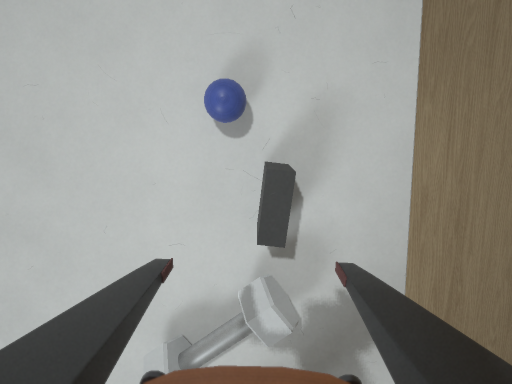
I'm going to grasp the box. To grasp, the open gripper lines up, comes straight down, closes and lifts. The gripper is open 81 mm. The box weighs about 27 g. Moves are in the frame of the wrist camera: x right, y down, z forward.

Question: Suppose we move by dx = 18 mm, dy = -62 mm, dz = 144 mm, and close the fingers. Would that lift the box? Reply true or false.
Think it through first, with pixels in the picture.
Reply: Open fingertips: (233, 166) and (312, 167)
Their height above the table: 13 mm
Way in: clear.
The fingers overlap it by 47 mm from their tips.
Width at the pads: 25 mm
Once gripped, the pads press on it head-on.
Weight: about 27 g
Center of mass: (274, 201), 33 mm horizontally from the middle of where it's gripped
The pads can hold that.
Answer: true
